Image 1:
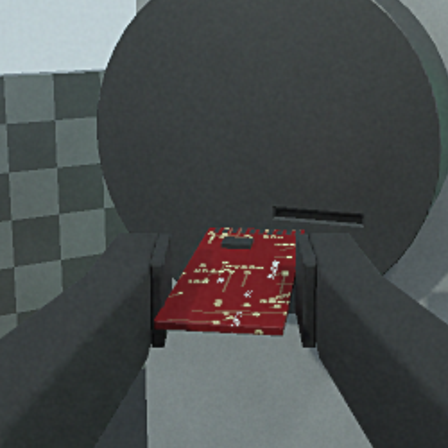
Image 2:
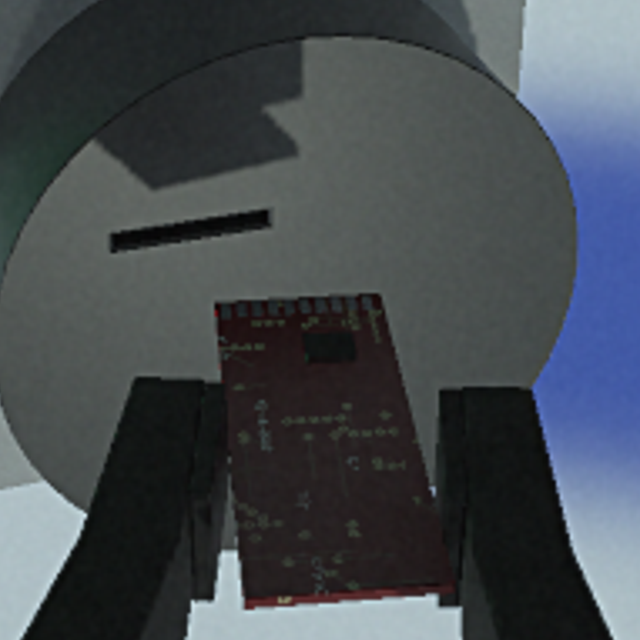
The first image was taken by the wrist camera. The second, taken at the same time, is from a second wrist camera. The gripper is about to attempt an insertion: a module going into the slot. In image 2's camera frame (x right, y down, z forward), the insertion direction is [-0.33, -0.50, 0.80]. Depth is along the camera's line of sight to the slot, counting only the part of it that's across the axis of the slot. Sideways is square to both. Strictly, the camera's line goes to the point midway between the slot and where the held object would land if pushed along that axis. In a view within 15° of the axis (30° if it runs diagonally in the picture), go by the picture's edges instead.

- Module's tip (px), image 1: (256, 232)
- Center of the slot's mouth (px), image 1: (317, 216)
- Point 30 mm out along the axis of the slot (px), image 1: (281, 252)
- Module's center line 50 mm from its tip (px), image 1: (222, 318)
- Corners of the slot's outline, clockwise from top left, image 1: (274, 208), (361, 216), (361, 224), (274, 217)
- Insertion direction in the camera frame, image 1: [0.34, -0.17, 0.92]
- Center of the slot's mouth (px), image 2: (192, 230)
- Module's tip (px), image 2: (297, 301)
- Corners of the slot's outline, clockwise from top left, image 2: (113, 236), (269, 211), (269, 224), (114, 249)
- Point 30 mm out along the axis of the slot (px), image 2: (252, 351)
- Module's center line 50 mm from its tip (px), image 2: (344, 566)
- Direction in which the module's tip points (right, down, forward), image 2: [-0.13, -0.51, 0.85]
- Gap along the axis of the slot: 20 mm
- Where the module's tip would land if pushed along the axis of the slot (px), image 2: (254, 225)
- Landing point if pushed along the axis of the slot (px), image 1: (282, 210)
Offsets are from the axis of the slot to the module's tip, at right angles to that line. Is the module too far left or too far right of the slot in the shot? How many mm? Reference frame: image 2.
Right, 8 mm
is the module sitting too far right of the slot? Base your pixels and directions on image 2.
yes
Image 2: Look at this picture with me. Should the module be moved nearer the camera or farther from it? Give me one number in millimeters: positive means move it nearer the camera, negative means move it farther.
+4 mm
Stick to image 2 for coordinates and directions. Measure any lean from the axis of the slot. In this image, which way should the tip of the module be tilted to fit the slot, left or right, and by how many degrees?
Left, 11 degrees
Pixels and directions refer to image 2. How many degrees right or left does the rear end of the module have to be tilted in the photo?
11° right.
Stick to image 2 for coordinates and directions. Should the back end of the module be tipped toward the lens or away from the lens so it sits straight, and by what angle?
Away from the lens, 5°
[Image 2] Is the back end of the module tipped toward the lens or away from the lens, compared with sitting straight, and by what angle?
Toward the lens, 5°
